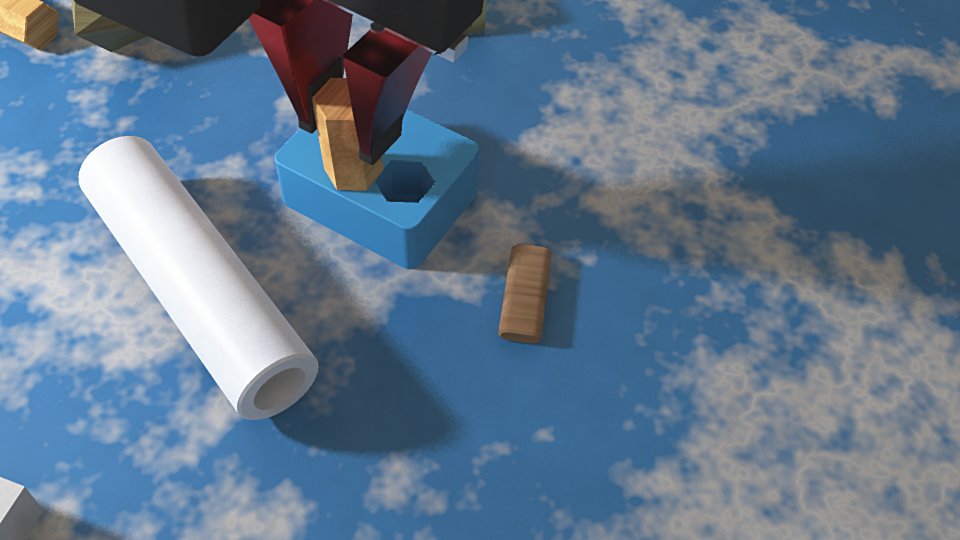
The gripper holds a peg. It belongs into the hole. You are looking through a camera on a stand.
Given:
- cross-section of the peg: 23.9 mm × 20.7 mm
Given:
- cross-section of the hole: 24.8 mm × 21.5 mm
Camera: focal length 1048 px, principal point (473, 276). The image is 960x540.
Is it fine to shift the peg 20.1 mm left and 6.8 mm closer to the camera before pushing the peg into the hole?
Not yet. That move goes the wrong way. Swing the peg's top 3° farther from the camera, pivoting on its tip. Move the peg 20.1 mm right and 6.8 mm closer to the camera. Then push it straight in.
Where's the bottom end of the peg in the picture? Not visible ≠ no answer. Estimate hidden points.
(353, 170)
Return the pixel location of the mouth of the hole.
(404, 181)
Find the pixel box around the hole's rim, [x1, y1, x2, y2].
[375, 160, 433, 202]
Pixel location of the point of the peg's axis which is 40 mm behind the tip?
(344, 104)
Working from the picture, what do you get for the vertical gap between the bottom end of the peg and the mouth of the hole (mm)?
0.7 mm
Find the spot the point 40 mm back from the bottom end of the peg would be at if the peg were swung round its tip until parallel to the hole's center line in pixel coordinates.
(346, 100)
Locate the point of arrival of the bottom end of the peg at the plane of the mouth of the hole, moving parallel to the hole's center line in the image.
(354, 171)
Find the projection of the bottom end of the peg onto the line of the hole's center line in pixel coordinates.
(404, 179)
